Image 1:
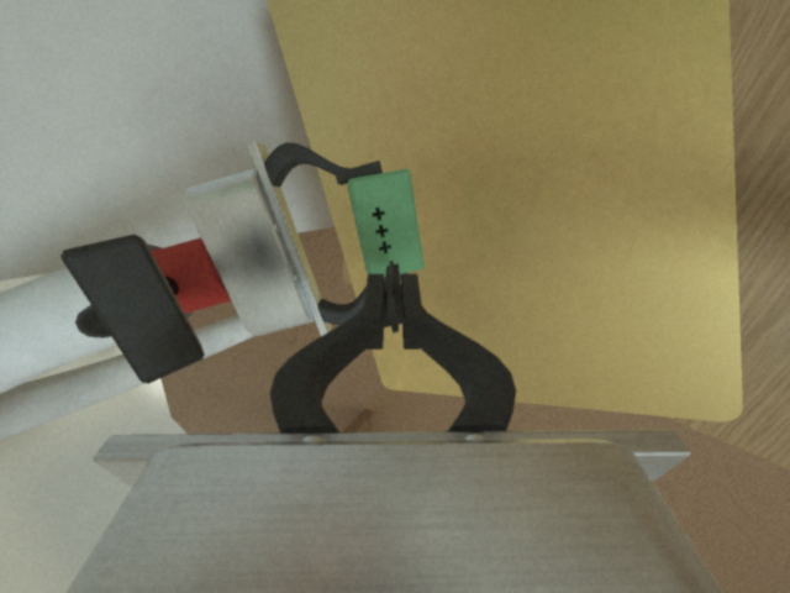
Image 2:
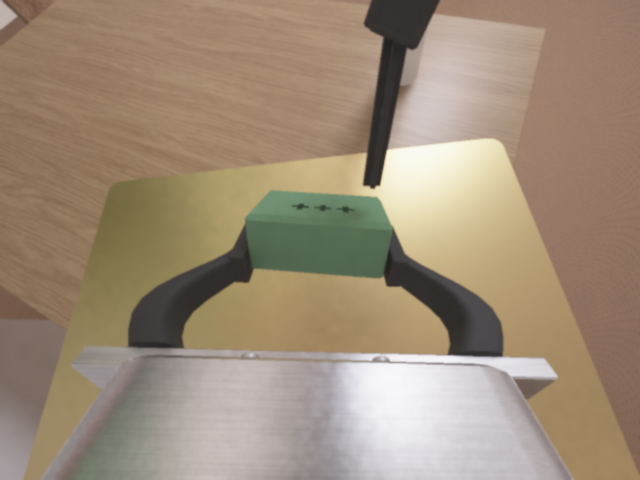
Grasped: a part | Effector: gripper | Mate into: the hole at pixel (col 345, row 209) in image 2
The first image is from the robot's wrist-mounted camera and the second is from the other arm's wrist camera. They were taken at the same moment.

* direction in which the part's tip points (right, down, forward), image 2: [-0.02, 0.78, 0.62]
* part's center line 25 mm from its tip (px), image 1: x=392, y=277
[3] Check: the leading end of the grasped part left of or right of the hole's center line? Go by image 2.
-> right
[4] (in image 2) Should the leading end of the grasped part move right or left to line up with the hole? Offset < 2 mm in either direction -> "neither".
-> left
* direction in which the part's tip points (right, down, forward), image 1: [-0.01, -0.33, 0.94]
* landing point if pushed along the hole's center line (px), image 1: x=389, y=262
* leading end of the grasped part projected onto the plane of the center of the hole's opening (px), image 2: x=367, y=209
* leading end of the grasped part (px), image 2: x=371, y=185
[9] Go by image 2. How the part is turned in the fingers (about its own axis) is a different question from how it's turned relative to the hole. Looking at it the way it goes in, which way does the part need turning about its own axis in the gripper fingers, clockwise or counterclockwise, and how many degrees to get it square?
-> 14° clockwise
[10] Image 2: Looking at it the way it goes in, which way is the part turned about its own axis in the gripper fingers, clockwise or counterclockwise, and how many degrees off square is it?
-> 14° counterclockwise
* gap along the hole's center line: 11.3 mm
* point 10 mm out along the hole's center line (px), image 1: x=387, y=250
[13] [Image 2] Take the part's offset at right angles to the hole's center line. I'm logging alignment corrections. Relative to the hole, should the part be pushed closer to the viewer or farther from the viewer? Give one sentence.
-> It should be pushed closer to the viewer.
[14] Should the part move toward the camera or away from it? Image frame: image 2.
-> toward
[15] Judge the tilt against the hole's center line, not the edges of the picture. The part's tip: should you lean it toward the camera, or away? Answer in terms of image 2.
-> toward
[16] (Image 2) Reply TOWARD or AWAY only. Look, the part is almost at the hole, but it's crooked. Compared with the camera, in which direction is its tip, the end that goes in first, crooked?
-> AWAY
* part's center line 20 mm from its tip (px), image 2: x=379, y=136
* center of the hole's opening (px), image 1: x=385, y=247
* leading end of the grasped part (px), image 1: x=392, y=266
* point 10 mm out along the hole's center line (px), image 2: x=347, y=187
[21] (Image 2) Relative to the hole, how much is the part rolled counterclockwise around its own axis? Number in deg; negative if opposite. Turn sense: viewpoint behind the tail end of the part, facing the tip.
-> 4
